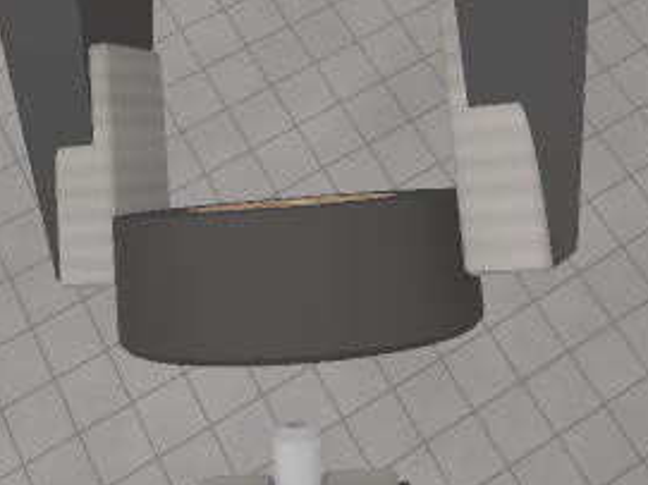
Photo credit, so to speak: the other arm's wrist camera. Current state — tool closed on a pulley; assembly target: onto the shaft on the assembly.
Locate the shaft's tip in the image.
(295, 424)

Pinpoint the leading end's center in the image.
(301, 330)

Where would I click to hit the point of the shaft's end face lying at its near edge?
(295, 428)

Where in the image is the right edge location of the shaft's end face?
(308, 424)

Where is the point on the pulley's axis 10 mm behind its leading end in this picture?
(293, 233)

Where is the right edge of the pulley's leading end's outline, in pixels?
(481, 316)

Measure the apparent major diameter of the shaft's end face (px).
25 px

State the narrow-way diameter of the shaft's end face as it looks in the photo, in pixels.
7 px

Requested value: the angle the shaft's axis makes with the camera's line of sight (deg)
75°

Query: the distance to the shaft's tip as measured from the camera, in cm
11.1 cm

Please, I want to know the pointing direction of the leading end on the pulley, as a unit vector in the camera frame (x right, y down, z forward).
[0.08, 0.99, -0.14]

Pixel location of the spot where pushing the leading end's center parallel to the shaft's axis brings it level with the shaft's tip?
(306, 427)

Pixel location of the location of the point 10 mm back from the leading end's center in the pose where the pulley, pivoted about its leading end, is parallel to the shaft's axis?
(297, 233)

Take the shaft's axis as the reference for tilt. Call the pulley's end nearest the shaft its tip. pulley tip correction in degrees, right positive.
-2

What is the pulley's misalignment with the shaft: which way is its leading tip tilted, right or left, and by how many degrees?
Right, 2 degrees
